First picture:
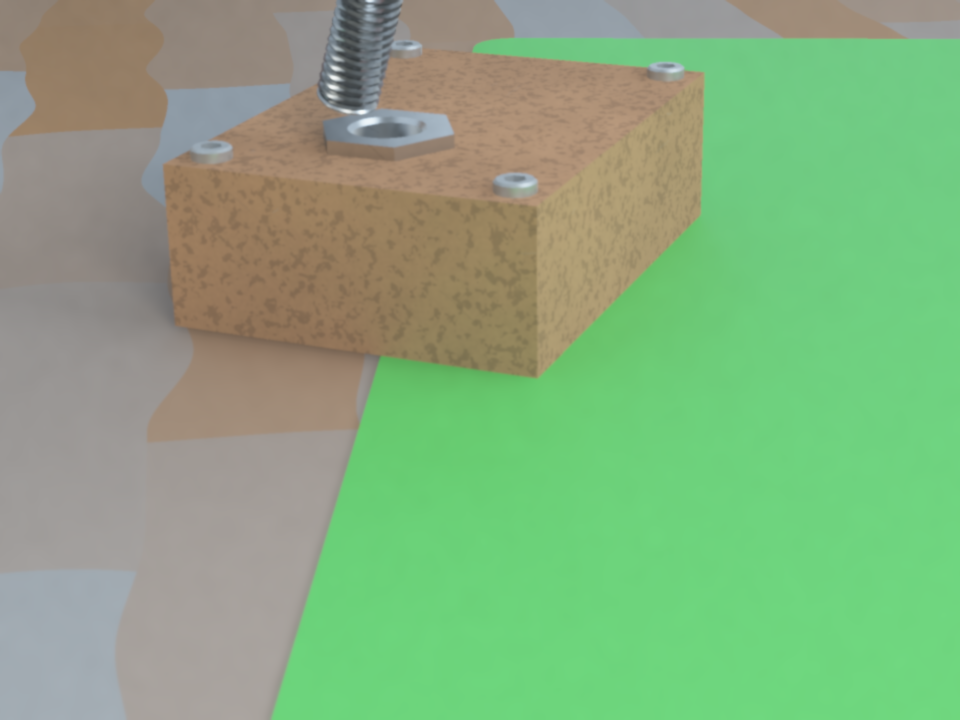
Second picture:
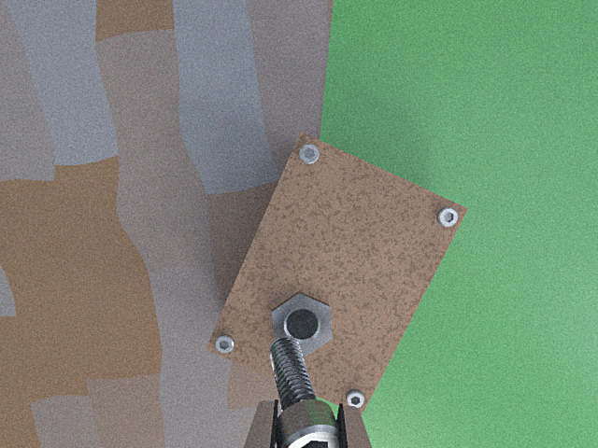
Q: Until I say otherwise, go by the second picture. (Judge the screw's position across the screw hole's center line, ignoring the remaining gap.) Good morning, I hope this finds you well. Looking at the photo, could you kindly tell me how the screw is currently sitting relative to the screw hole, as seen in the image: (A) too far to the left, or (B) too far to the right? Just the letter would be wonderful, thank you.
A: A
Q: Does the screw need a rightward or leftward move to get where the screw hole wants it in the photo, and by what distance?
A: Rightward, 5.8 mm
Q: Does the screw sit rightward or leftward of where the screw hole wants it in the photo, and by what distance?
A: Leftward, 5.8 mm
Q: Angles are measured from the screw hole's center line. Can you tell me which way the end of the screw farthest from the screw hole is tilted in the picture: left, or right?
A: Right
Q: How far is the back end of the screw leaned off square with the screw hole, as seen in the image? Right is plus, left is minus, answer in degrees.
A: 14.8°
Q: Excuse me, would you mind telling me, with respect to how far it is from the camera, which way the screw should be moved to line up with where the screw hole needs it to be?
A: Nearer the camera
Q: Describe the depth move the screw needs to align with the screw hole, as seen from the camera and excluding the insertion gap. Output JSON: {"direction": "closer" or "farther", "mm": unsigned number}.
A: {"direction": "closer", "mm": 4.9}
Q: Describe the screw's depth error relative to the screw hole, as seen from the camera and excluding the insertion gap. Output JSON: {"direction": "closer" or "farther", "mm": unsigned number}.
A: {"direction": "farther", "mm": 4.9}
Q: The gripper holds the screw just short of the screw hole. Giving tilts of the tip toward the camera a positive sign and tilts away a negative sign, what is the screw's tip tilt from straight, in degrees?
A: +15.4°
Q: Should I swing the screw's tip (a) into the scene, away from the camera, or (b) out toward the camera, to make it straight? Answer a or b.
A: a
